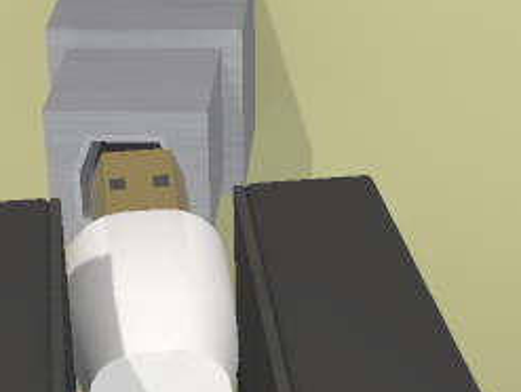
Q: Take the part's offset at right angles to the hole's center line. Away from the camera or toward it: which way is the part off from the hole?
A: toward

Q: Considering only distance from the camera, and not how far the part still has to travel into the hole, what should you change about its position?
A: Move it farther from the camera

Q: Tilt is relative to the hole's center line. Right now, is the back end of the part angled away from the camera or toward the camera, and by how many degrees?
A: Toward the camera, 3 degrees

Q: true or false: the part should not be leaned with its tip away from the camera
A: true

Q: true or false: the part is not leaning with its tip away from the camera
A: false

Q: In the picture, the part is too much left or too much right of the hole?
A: Too much right

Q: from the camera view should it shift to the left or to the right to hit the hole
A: to the left

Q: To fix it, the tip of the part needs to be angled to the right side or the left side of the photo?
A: It needs to be angled to the right side.

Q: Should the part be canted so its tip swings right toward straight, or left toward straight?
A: Right

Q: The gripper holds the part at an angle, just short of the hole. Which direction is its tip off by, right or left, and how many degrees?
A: Left, 10 degrees
